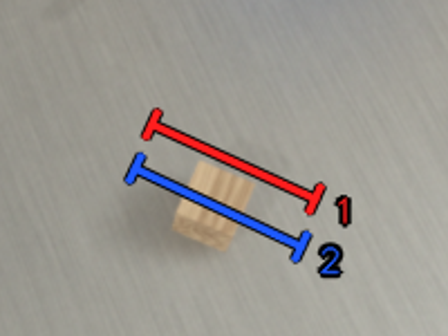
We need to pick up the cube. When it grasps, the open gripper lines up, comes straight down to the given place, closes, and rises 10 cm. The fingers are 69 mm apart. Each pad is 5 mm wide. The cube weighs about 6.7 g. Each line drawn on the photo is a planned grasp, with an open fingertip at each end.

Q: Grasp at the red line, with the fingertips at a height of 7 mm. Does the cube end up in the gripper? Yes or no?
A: No
